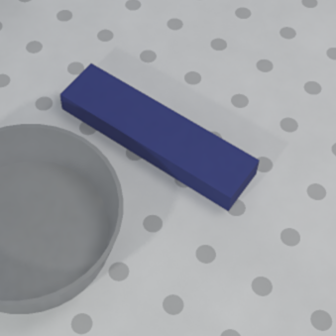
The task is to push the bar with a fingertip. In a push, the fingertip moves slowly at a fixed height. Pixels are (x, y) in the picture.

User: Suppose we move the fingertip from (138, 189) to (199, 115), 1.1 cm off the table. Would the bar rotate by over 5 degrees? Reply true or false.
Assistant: true
